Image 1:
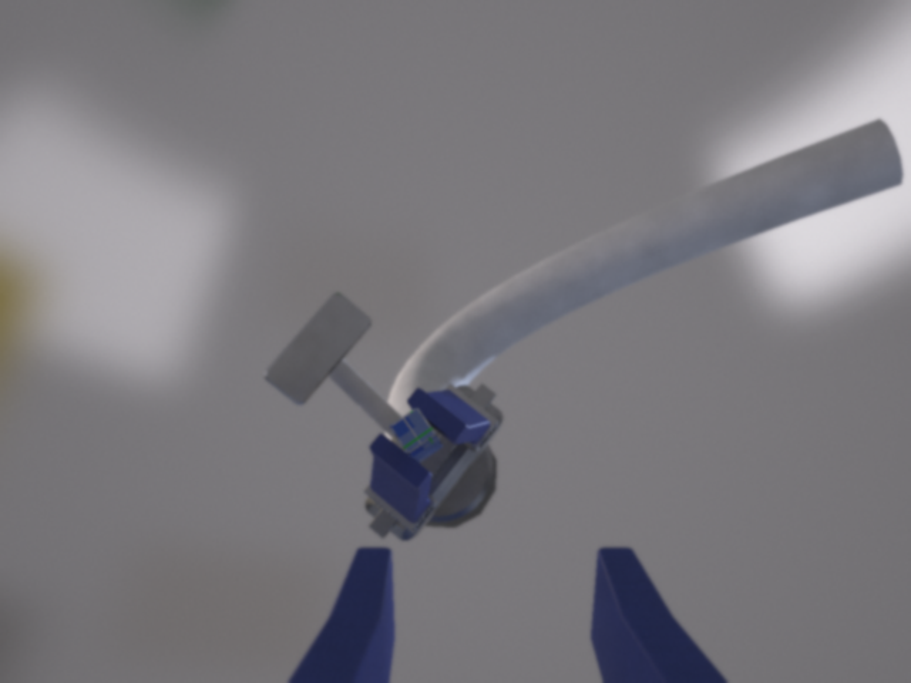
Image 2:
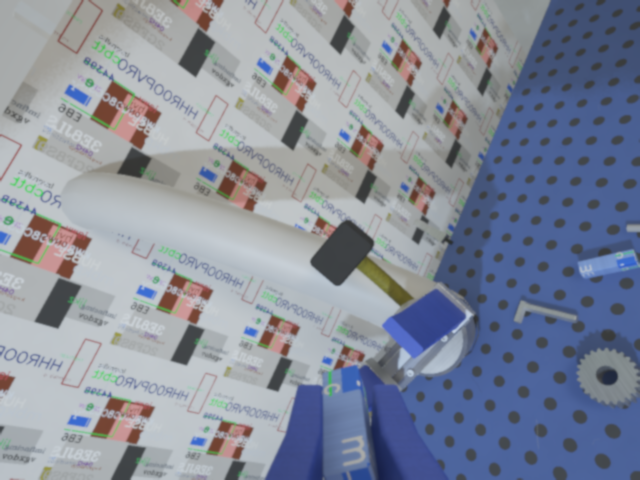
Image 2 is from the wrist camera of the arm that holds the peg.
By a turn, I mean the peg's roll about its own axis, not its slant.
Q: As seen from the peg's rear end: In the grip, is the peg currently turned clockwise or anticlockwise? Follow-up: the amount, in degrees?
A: Anticlockwise, 16.6°

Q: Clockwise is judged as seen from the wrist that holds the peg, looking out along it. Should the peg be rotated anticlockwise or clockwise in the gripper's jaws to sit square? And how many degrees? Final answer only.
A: Clockwise, 16.6°

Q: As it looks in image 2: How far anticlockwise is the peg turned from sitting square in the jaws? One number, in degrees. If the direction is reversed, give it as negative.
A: 16.6
